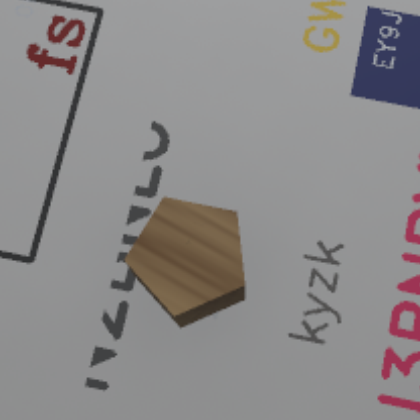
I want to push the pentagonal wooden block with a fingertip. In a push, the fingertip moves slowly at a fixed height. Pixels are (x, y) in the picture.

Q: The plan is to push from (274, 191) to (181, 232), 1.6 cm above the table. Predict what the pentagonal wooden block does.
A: It slides, and turns counterclockwise by about 30° (seen from above).
